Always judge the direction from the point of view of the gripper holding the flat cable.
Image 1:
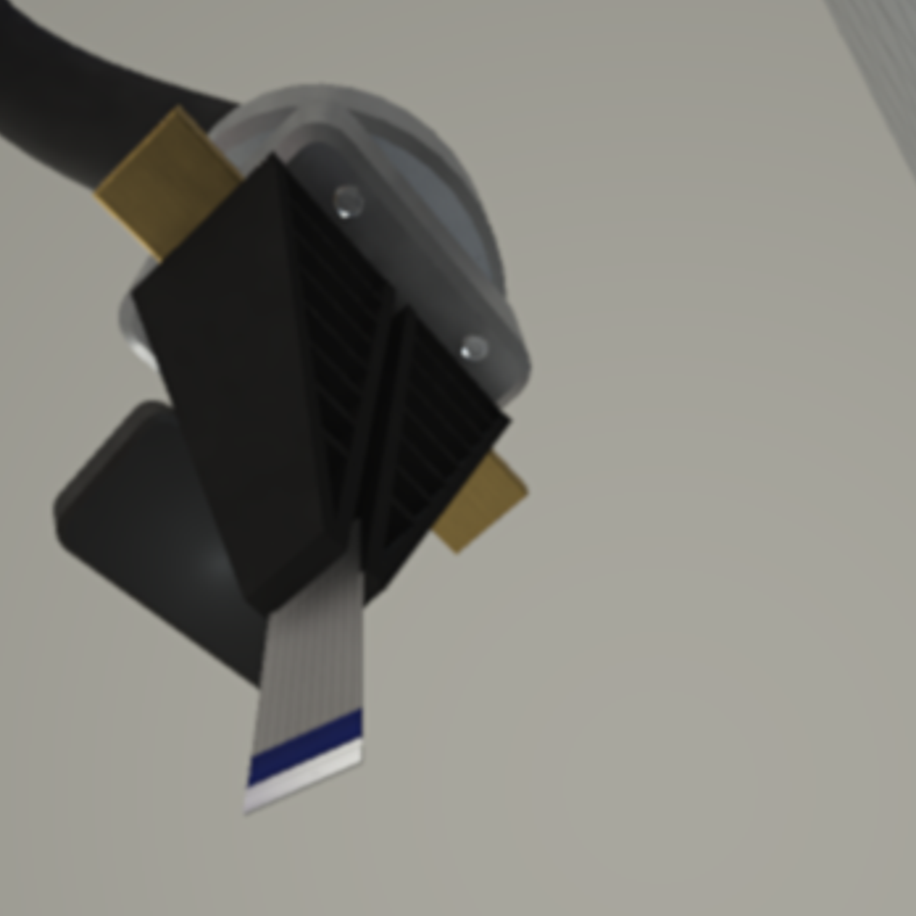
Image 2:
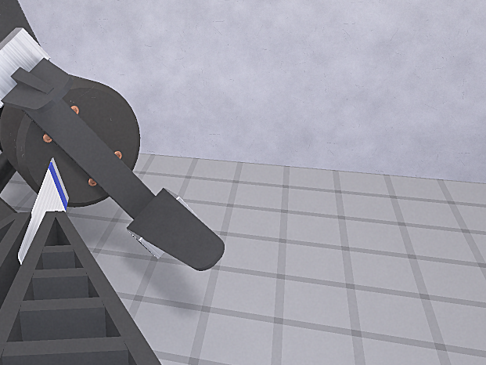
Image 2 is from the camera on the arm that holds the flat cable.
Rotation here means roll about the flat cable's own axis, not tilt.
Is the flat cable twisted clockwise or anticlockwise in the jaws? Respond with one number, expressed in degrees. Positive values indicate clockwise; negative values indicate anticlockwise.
-16

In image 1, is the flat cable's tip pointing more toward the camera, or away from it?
Toward

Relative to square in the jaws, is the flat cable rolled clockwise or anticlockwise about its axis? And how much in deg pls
16 degrees anticlockwise
